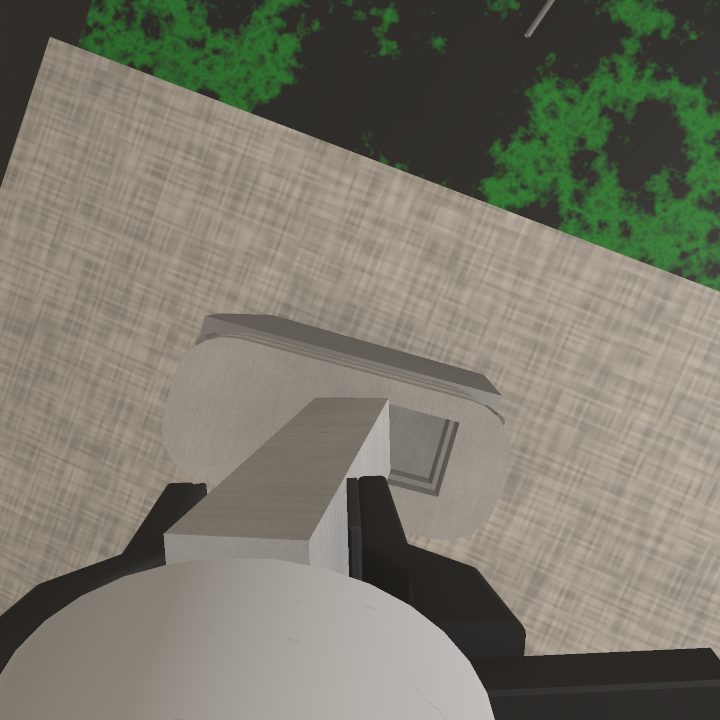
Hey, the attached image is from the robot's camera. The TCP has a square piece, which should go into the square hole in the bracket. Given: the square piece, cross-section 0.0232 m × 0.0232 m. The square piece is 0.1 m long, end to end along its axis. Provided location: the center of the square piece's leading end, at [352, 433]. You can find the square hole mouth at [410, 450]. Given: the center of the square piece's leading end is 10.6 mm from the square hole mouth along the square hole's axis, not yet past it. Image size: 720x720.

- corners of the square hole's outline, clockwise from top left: [383, 402], [459, 422], [437, 496], [362, 477]
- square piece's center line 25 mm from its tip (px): [336, 458]
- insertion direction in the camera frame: [-0.04, -0.10, 0.99]
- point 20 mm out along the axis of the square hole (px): [418, 466]
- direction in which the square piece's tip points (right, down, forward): [0.16, -0.15, 0.98]
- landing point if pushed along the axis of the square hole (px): [352, 426]
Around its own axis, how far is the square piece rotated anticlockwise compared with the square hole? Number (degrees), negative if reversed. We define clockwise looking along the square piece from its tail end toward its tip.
17
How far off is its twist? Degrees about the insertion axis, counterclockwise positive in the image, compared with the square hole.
+17
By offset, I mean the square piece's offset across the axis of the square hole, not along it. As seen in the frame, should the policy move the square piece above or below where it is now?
Below
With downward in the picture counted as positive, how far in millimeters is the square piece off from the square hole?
-8 mm
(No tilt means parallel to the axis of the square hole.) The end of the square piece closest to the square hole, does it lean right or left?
It leans right.
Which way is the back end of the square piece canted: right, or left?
It's canted left.
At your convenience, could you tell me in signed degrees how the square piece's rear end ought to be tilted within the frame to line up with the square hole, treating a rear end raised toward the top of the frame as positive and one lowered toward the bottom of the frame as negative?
+3°
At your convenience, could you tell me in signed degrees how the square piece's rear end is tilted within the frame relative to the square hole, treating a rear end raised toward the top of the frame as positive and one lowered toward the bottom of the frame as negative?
-3°
